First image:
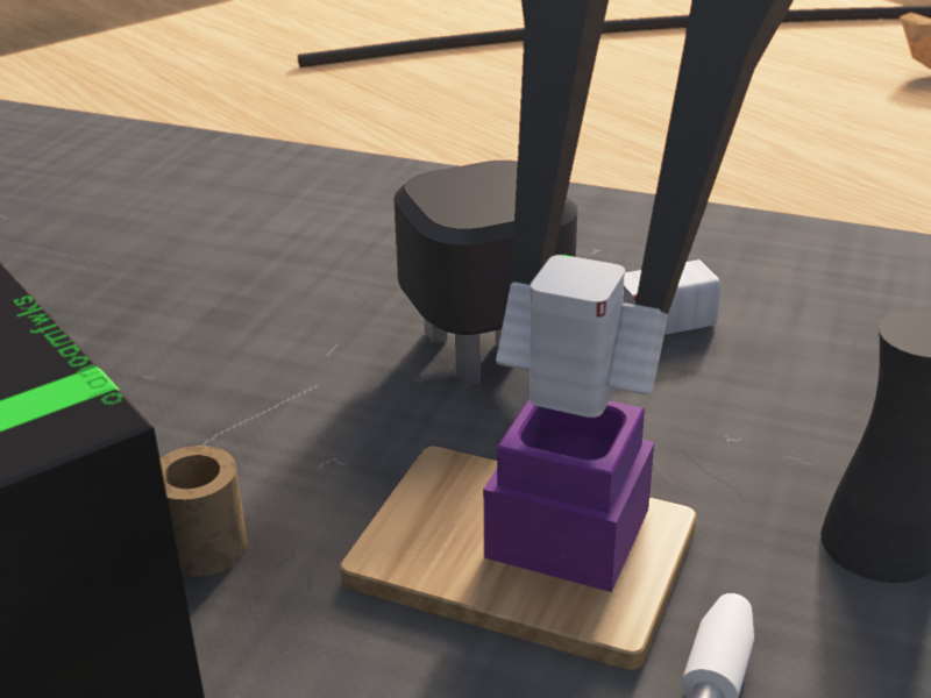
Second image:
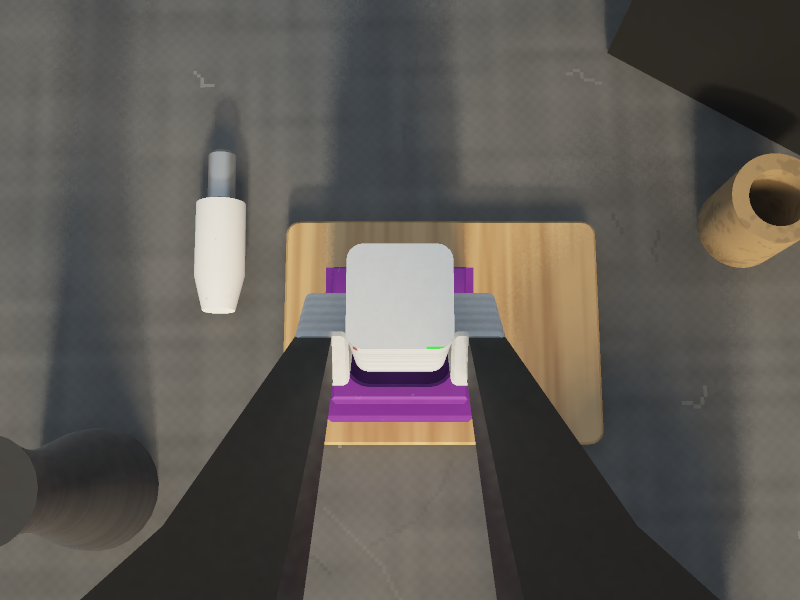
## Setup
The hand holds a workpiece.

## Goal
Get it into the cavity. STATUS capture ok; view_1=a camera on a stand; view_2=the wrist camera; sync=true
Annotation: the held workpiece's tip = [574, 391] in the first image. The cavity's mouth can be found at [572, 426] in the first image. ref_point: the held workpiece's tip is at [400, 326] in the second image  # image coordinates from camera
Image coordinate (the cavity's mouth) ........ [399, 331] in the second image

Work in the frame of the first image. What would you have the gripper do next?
It's lined up and straight, so push it straight in.
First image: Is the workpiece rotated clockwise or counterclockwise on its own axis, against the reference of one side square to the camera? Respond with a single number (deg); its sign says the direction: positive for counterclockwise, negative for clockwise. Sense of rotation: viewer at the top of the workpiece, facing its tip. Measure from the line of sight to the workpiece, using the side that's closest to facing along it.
-17
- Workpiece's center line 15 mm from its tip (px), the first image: [576, 322]
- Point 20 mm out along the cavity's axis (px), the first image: [575, 337]
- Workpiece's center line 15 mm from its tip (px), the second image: [400, 309]
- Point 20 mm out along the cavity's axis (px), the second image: [399, 309]
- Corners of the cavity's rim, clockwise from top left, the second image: [348, 281], [450, 281], [452, 383], [347, 383]
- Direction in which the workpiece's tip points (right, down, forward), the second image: [0.00, 0.20, 0.98]
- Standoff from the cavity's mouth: 8 mm
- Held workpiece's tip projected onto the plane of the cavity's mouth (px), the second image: [400, 334]
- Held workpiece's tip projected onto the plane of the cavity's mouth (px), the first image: [572, 424]
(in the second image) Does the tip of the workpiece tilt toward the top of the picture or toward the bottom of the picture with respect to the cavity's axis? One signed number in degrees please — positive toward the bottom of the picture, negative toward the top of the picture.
0
